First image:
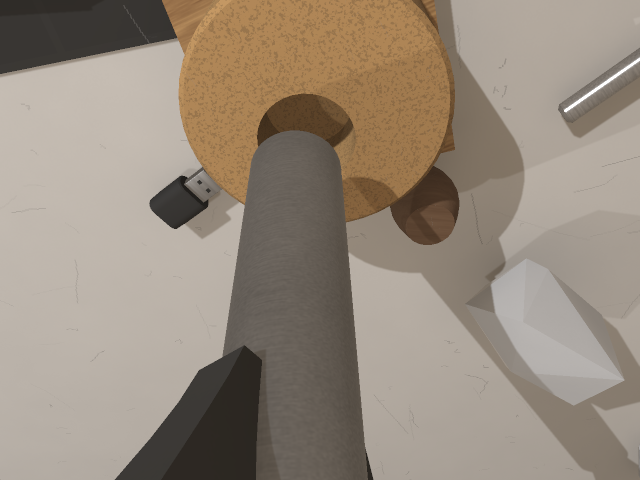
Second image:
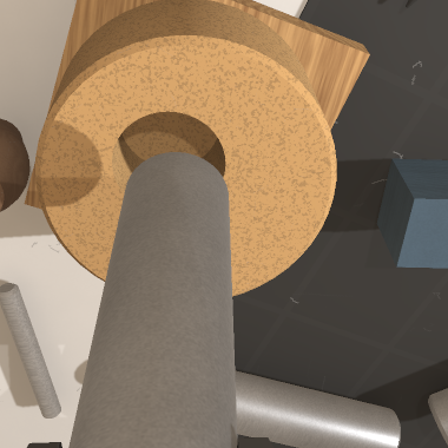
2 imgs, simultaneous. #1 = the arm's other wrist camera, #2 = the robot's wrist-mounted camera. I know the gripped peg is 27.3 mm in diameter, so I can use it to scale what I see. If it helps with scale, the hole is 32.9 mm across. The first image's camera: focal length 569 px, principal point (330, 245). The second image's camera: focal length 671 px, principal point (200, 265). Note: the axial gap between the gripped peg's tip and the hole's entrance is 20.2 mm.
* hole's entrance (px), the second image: (168, 165)
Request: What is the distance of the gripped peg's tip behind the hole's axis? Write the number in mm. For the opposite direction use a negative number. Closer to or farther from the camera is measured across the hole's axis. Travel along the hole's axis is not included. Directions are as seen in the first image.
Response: -1.0
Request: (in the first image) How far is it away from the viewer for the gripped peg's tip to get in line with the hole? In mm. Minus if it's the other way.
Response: 1.0
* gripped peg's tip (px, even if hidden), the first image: (296, 167)
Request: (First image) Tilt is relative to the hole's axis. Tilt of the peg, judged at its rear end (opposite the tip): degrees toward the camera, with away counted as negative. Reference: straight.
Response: -2°
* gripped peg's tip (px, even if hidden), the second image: (177, 195)
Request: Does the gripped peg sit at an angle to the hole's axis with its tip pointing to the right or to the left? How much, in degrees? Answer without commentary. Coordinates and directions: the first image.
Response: left, 1°
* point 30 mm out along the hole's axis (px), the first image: (304, 188)
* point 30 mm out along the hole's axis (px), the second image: (167, 220)
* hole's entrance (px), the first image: (306, 140)
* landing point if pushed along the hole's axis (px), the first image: (298, 137)
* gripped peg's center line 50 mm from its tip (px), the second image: (166, 318)
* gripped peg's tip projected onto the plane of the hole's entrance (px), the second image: (177, 160)
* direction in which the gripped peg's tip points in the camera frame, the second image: [0.02, -0.58, 0.81]
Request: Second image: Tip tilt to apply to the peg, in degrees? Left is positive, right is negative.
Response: +2°
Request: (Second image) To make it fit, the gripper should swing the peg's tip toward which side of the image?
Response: Left
